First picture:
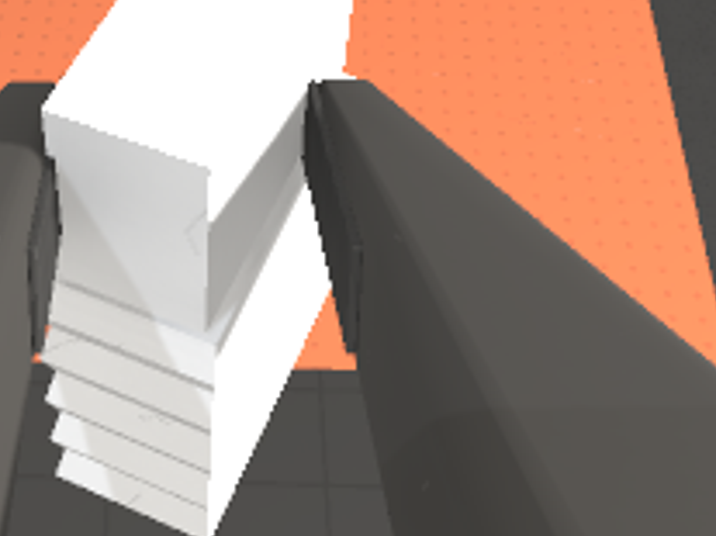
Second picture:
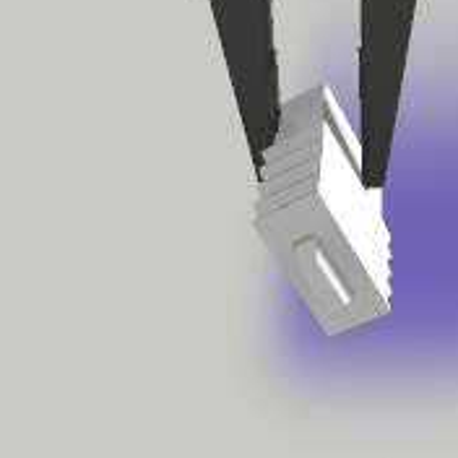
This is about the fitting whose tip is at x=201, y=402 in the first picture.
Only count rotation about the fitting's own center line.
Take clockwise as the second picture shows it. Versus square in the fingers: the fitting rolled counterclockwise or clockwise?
counterclockwise
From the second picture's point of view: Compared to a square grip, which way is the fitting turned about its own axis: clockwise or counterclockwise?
counterclockwise
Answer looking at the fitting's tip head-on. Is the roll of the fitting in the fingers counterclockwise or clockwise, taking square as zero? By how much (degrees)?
counterclockwise, 25°
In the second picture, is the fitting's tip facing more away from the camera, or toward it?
toward
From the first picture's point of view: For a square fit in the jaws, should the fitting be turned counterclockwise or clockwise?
counterclockwise
